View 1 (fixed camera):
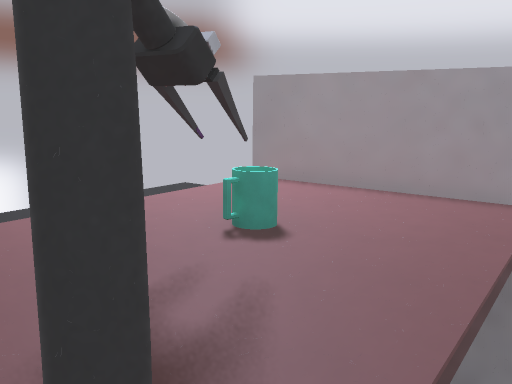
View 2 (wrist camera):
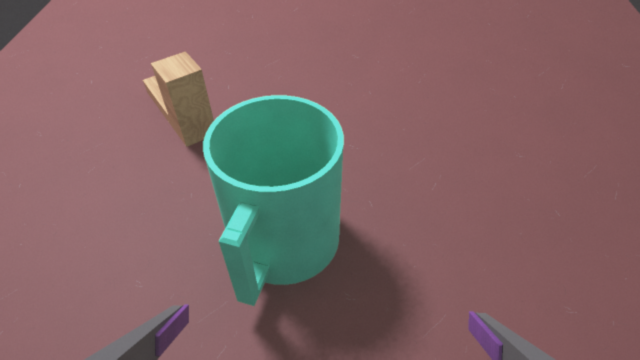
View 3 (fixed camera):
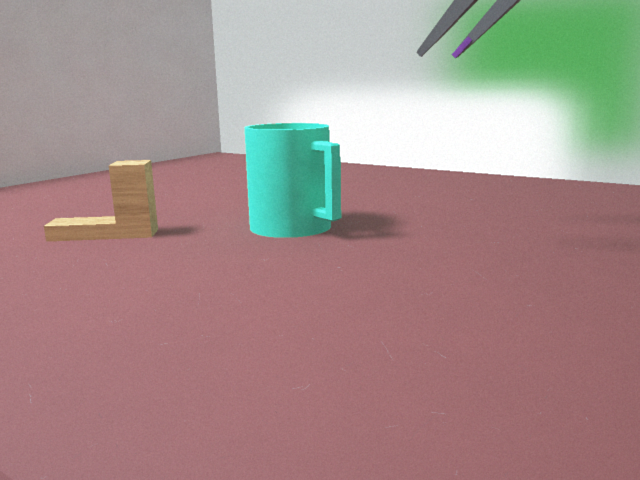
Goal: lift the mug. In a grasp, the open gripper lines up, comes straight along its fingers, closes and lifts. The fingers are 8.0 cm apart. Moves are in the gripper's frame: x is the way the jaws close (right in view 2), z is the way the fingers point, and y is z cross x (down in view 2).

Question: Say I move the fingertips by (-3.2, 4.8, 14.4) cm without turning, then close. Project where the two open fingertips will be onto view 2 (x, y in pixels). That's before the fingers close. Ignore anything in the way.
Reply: (211, 304) and (340, 307)

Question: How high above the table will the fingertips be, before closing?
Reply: 3.0 cm

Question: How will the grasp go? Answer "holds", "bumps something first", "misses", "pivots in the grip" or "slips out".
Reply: misses

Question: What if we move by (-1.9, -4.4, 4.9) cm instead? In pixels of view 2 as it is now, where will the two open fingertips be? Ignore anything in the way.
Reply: (180, 157) and (384, 161)

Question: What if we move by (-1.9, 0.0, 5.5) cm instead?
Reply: (185, 264) and (378, 268)

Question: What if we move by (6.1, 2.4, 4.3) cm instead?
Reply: (381, 337) and (591, 343)

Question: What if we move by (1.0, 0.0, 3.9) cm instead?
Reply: (247, 277) and (462, 282)

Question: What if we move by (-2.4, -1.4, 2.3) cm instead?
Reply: (141, 246) and (377, 251)

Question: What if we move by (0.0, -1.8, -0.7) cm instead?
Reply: (181, 257) and (479, 263)

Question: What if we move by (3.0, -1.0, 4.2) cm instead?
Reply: (303, 250) and (516, 255)
